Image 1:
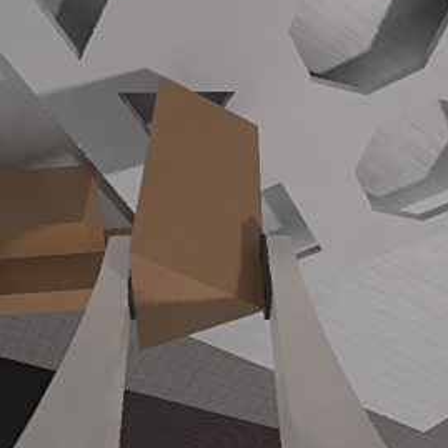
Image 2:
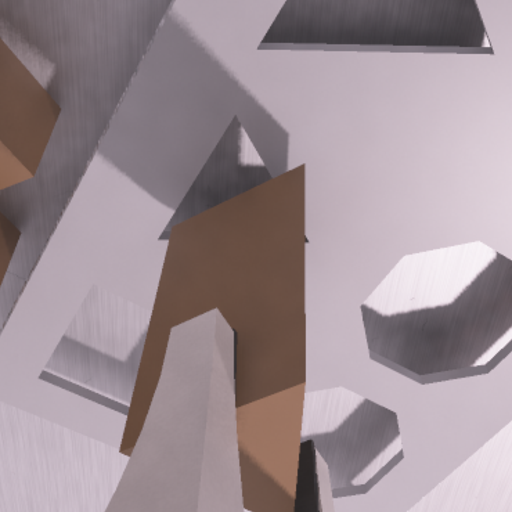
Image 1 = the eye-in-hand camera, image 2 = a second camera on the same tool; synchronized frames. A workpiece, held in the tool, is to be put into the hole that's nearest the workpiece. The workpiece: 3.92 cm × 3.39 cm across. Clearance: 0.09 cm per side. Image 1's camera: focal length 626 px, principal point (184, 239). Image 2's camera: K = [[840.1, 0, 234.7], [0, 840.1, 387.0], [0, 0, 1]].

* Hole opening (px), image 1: (176, 122)
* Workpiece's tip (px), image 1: (194, 124)
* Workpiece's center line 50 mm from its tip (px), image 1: (186, 216)
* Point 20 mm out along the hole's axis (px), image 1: (175, 152)
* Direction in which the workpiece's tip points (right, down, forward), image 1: [0.06, -0.69, 0.73]
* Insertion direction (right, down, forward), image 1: [0.02, -0.67, 0.74]
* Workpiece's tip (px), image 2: (257, 230)
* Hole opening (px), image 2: (234, 202)
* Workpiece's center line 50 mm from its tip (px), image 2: (247, 344)
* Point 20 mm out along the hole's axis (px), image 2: (232, 242)
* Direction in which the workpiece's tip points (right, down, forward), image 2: [0.06, -0.65, 0.76]
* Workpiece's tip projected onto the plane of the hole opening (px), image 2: (256, 215)
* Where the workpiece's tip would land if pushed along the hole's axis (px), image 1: (194, 113)
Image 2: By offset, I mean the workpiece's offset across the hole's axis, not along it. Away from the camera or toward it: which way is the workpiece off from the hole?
away
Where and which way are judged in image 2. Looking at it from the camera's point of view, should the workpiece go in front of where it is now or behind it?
front
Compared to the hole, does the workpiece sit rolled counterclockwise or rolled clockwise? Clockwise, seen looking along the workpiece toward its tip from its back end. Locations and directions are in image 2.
Clockwise
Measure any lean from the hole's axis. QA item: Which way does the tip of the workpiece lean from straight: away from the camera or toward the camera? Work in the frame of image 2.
The tip leans 1.5° away from the camera.
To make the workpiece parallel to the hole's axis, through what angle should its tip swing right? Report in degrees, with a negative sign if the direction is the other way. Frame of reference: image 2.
-2.5
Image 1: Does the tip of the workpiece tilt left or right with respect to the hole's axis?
Right
